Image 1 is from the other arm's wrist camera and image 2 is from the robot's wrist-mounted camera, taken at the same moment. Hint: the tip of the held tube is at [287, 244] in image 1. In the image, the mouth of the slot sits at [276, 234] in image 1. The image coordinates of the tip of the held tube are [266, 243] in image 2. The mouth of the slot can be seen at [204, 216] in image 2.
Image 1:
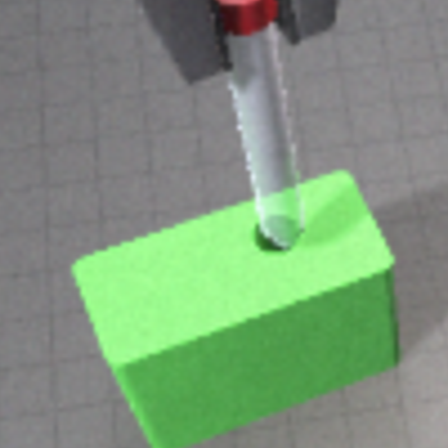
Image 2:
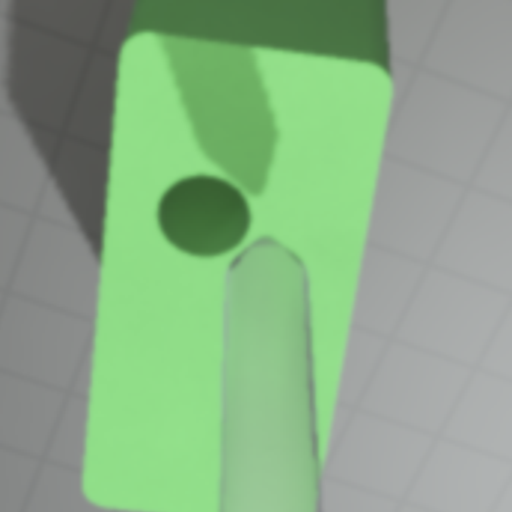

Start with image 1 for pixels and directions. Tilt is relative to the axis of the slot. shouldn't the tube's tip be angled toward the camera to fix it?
yes
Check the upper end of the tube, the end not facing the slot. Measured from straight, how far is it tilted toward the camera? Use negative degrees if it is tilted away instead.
3°
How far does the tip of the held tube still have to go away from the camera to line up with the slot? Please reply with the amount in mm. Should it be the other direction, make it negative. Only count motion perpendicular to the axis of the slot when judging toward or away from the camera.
6.7
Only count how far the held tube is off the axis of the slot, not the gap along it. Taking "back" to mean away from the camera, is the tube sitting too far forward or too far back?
too far forward
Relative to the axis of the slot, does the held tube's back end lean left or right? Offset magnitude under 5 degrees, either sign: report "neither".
neither
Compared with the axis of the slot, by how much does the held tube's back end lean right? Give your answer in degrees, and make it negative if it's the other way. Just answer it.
1
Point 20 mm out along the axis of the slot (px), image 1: [263, 176]
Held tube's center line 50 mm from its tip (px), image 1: [257, 87]
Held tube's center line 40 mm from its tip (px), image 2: [269, 475]
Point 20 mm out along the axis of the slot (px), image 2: [189, 315]
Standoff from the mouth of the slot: 4.9 mm
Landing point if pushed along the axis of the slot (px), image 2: [267, 221]
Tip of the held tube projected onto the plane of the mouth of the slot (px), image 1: [290, 258]
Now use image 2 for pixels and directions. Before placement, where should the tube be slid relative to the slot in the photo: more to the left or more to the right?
It should be slid more to the left.
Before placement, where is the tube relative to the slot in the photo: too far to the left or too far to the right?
It's too far to the right.
